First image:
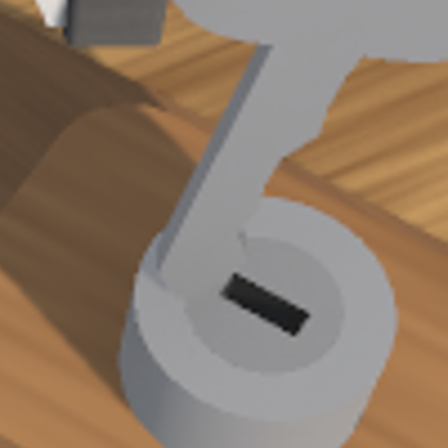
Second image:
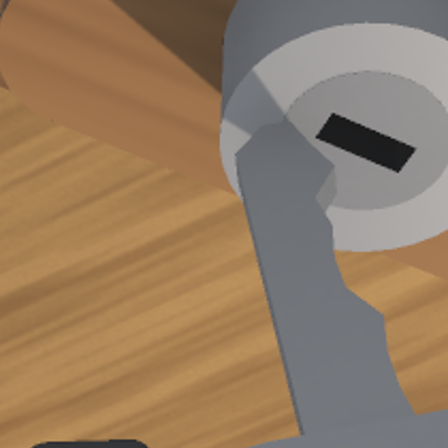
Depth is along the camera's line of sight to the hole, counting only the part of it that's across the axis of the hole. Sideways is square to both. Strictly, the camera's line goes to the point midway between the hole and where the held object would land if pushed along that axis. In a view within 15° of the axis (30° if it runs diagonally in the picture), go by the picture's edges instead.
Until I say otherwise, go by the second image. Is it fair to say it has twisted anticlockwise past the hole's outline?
Yes
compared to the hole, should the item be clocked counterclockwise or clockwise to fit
clockwise
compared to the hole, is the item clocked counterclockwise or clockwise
counterclockwise
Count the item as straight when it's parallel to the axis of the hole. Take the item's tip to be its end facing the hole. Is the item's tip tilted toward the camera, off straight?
No.
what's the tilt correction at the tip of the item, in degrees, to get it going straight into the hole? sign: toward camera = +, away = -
+4°
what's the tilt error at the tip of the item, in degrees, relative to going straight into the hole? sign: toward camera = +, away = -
-4°
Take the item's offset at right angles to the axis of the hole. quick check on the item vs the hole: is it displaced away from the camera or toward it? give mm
toward the camera, 1.1 mm
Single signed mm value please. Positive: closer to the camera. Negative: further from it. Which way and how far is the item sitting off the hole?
1.1
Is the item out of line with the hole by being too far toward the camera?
Yes
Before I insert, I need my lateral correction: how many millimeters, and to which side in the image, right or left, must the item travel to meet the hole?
6.4 mm, right
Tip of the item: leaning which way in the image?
Left
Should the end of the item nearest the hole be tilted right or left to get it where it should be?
right
